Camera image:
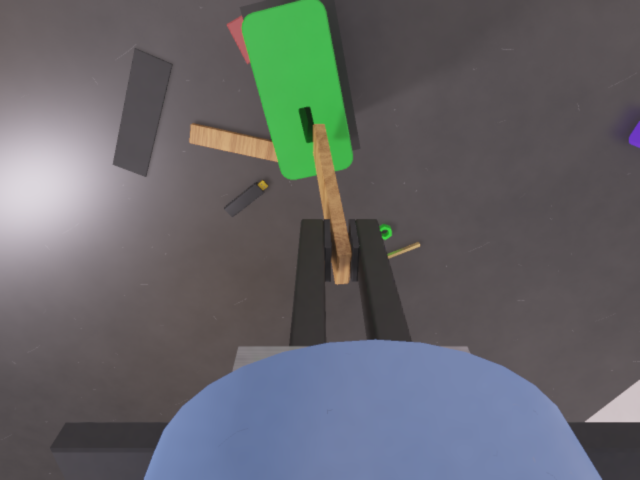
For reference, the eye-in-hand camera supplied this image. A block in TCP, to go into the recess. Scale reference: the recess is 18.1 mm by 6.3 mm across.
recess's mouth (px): [308, 125]
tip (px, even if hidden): [318, 138]
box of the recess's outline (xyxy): [297, 105, 318, 143]
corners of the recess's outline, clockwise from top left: [297, 108], [310, 105], [318, 141], [306, 143]
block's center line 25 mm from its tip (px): [324, 171]
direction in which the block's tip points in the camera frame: [-0.11, -0.75, 0.65]
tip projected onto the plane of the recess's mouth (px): [318, 132]
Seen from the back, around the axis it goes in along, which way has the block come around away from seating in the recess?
Clockwise
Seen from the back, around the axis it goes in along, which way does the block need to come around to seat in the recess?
Counterclockwise
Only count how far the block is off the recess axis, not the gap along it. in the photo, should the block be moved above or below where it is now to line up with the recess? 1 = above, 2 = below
1
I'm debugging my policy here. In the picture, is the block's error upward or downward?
Downward
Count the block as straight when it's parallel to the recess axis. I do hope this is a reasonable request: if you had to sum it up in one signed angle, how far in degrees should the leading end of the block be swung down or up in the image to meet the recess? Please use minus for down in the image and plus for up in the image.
-21°
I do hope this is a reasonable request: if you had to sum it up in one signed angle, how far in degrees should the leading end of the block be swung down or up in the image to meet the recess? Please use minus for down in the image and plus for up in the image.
-21°
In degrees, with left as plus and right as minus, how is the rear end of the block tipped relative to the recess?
-7°
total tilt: 22 degrees
